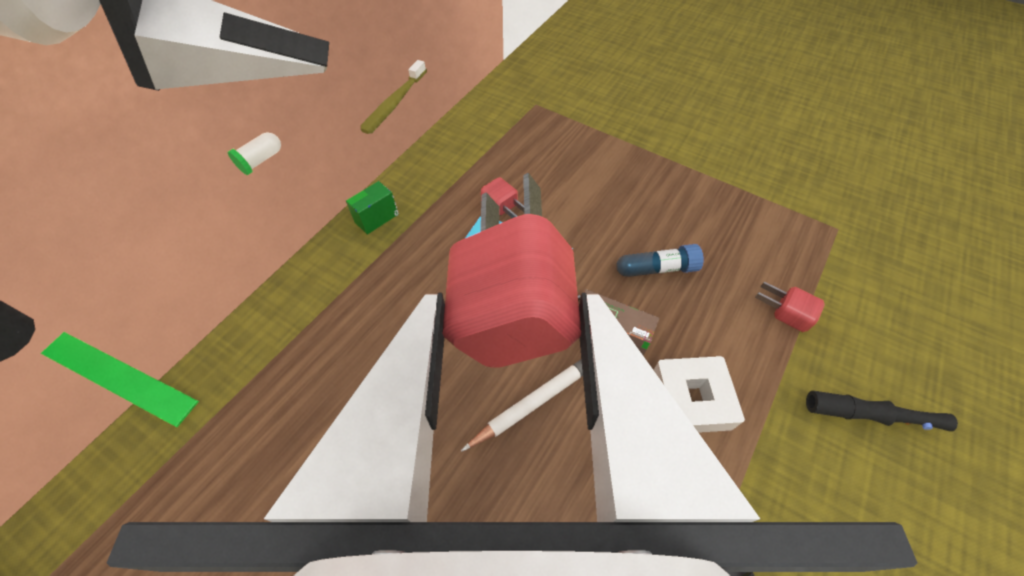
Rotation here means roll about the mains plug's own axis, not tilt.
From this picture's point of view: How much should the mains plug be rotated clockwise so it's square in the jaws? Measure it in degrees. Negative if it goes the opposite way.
+32
